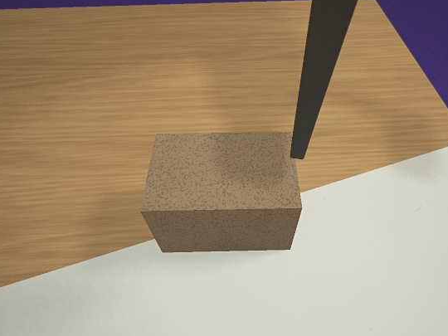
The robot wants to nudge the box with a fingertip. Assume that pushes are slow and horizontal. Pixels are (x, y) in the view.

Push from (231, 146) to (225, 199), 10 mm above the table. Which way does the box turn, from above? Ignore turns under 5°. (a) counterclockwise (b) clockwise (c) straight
c
